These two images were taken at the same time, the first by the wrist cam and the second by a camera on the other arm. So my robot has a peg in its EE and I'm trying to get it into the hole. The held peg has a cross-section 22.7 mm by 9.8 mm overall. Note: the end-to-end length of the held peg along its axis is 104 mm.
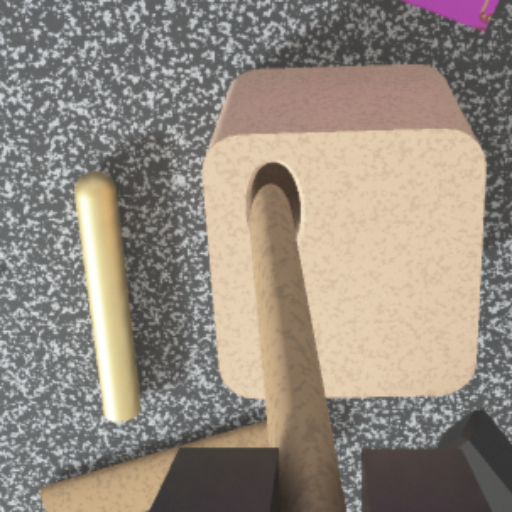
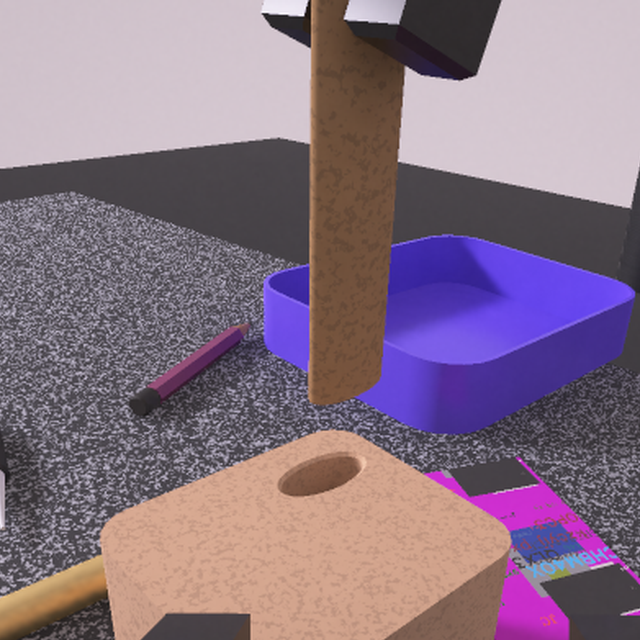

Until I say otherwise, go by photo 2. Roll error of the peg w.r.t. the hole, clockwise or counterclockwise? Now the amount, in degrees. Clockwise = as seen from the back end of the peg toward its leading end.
Clockwise, 1°
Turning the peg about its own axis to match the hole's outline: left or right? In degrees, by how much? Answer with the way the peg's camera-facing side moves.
Right, 1°
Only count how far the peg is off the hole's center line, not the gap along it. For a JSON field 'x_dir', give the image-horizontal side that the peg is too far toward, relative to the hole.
right
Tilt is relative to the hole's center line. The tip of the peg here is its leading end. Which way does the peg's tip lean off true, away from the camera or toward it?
Away
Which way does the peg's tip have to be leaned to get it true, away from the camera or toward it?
Toward
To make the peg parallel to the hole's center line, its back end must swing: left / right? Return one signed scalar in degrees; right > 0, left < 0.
0
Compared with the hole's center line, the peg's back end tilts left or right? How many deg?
0°
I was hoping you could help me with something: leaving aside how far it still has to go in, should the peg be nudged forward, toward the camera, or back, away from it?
forward
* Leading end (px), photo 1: (271, 228)
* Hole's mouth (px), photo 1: (275, 211)
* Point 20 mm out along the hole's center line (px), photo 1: (271, 246)
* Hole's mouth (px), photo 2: (323, 472)
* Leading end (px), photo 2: (345, 386)
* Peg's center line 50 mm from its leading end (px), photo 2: (354, 199)
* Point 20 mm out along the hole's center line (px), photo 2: (324, 407)
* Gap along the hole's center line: 24.2 mm
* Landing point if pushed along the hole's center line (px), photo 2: (342, 465)
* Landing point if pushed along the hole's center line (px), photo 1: (276, 187)
